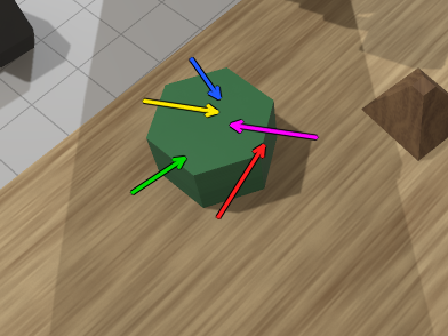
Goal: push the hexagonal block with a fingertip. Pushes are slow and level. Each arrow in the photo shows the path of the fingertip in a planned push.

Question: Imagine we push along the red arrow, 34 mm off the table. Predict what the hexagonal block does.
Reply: It slides, and turns counterclockwise by about 30° (seen from above).
